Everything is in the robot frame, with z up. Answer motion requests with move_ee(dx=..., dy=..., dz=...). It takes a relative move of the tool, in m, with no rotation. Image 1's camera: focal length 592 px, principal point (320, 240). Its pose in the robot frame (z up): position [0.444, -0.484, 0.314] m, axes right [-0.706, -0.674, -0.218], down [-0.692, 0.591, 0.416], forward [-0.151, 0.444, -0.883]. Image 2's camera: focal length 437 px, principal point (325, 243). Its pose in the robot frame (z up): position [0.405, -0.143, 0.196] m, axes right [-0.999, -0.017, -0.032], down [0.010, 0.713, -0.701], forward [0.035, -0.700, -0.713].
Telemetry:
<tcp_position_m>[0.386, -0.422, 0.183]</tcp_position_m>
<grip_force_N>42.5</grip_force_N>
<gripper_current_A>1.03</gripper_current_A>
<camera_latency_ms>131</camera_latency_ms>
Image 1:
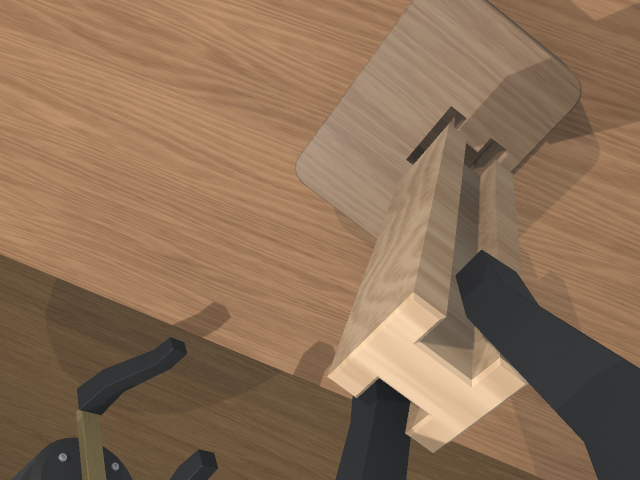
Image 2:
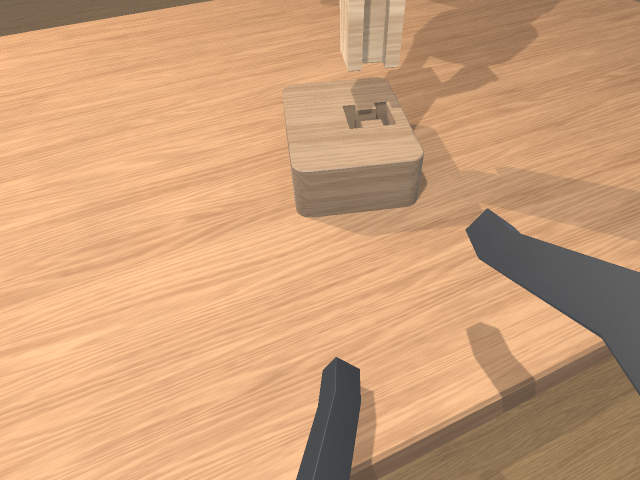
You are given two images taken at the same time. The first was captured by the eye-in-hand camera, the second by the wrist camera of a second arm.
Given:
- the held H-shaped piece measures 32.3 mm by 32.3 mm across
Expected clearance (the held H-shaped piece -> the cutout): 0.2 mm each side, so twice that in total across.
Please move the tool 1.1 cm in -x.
move_ee(dx=-0.011, dy=0.000, dz=0.000)
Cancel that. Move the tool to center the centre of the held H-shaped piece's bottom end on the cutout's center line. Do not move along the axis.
move_ee(dx=-0.002, dy=0.002, dz=0.000)
